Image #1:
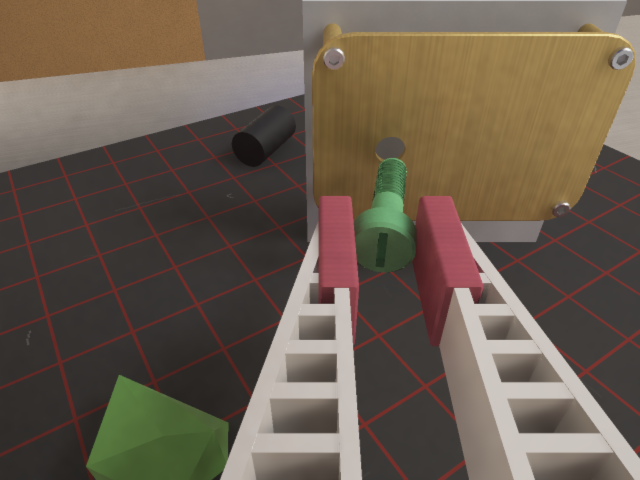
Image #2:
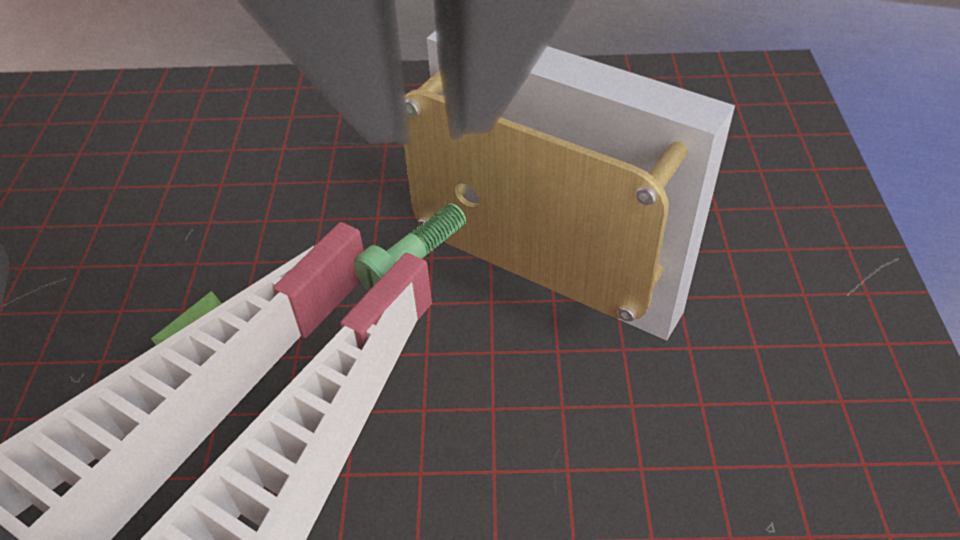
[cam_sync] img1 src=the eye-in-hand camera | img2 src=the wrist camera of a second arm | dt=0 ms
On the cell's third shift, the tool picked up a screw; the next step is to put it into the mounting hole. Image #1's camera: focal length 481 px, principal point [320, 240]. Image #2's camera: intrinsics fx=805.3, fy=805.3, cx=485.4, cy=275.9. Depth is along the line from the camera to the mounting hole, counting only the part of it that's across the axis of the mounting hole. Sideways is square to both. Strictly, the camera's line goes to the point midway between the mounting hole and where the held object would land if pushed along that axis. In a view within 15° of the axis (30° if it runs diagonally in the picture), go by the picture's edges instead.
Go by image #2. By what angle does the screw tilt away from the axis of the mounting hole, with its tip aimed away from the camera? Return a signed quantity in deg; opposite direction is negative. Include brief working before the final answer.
If it were straight, the screw would be seen about 55° from end-on
It's seen about 61° from end-on
Its rear end leans 61 - 55 = 6° away from the camera, so its tip points toward the camera
Answer: -6
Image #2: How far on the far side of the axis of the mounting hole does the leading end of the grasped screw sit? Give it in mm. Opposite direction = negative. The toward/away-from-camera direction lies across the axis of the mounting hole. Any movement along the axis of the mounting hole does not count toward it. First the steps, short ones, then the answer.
Image #2: tip at [456, 214], mounting hole at [466, 195]
Image #1: tip at [392, 169], mounting hole at [390, 150]
Let g be the gap along the axis, d the offset away from image #2's camera, and s the offset to the right in image #2
s ≈ 1.6 mm
In image #2 it looks 6.0 mm out along the axis: 0.8 g + 0.6 d = 6.0
In image #1 it looks -0.6 mm across the axis (right is positive): -0.75 d + 0.67 s = -0.6
Solving: g = 5.8 mm, d = 2.2 mm
Answer: 2.2
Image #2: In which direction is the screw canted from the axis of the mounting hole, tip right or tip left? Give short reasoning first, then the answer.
Tip at [456, 214]
30 mm back along its center line: [381, 272]
If it were straight, that would be at [396, 280]
The difference has a component of 16.3 px left
At about 3.66 px/mm, that's 16.3 / 3.66 = 4.5 mm
Its rear end leans asin(4.5 / 30) = 9° that way, so its tip points right
Answer: Right
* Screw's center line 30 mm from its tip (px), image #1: [383, 239]
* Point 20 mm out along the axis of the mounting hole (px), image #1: [399, 190]
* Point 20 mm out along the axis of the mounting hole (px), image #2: [428, 237]
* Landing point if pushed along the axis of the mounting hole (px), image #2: [467, 202]
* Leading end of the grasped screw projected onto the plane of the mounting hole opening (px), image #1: [390, 158]
